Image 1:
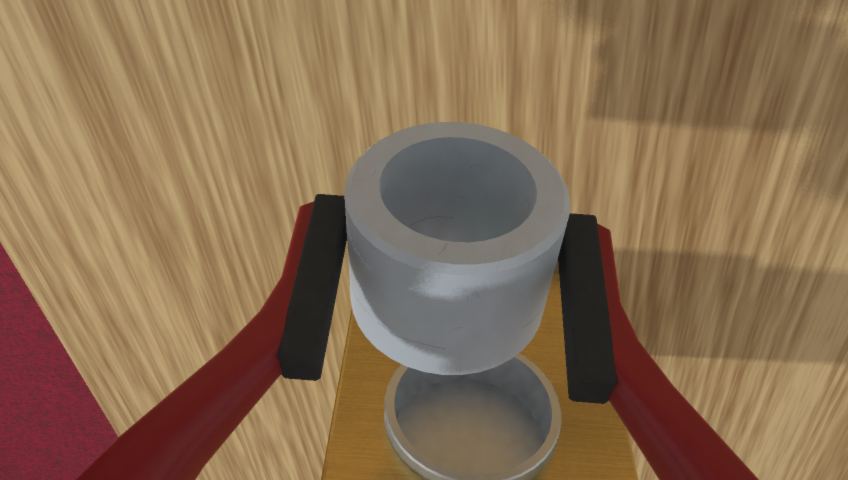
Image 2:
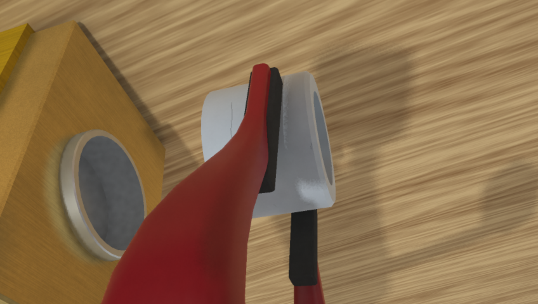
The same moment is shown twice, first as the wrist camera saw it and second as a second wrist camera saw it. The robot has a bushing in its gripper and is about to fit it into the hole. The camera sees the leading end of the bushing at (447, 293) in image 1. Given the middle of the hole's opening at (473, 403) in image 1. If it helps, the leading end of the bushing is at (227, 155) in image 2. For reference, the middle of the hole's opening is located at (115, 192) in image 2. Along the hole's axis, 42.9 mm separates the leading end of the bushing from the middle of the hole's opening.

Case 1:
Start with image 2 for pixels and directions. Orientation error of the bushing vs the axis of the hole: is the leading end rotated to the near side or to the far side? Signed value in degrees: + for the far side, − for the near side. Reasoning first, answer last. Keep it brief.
If it were straight, the bushing would be seen about 76° from end-on
It's seen about 72° from end-on
Its rear end leans 76 - 72 = 4° to the near side, so its leading end points to the far side
Answer: 4
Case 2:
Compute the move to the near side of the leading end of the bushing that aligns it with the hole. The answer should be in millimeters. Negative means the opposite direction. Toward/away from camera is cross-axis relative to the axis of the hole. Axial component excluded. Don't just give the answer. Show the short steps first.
Image 2: leading end at (227, 155), hole at (115, 192)
Image 1: leading end at (447, 293), hole at (473, 403)
Let g be the gap along the axis, d the offset away from image 2's camera, and s the offset downward in image 2
s ≈ -2.0 mm
In image 2 it looks 32.7 mm out along the axis: 0.88 g + 0.47 d = 32.7
In image 1 it looks -8.3 mm across the axis (right is positive): 0.63 d + 0.78 s = -8.3
Solving: g = 42.9 mm, d = -10.7 mm
Answer: -10.7
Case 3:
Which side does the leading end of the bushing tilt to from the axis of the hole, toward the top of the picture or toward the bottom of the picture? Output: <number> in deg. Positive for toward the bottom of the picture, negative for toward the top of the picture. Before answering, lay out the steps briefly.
Leading end at (227, 155)
20 mm back along its center line: (293, 143)
If it were straight, that would be at (293, 138)
The difference has a component of 5.5 px toward the bottom of the picture
At about 3.48 px/mm, that's 5.5 / 3.48 = 1.6 mm
Its rear end leans asin(1.6 / 20) = 5° that way, so its leading end points toward the top of the picture
Answer: -5
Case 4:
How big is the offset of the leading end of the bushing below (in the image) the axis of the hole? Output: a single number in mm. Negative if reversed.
-2.0
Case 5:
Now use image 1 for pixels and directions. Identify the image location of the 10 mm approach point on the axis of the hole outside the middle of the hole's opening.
(477, 377)
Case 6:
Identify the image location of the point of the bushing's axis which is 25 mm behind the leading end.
(456, 201)
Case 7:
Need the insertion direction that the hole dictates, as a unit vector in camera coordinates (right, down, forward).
[-0.05, 0.77, 0.64]
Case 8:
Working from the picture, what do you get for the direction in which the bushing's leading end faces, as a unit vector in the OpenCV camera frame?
[-0.04, 0.69, 0.72]
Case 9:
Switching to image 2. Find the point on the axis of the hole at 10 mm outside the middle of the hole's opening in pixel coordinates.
(142, 184)
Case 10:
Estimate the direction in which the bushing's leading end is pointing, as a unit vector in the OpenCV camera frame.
[-0.96, 0.17, 0.21]
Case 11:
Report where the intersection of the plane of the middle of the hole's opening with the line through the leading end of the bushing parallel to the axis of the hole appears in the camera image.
(96, 190)
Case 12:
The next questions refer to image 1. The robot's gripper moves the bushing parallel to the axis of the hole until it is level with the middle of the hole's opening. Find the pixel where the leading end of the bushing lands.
(435, 421)
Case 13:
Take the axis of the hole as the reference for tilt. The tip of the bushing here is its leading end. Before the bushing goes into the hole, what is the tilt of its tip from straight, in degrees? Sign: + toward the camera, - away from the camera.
-6°
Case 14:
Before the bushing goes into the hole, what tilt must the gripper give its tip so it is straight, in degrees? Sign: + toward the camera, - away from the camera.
+6°
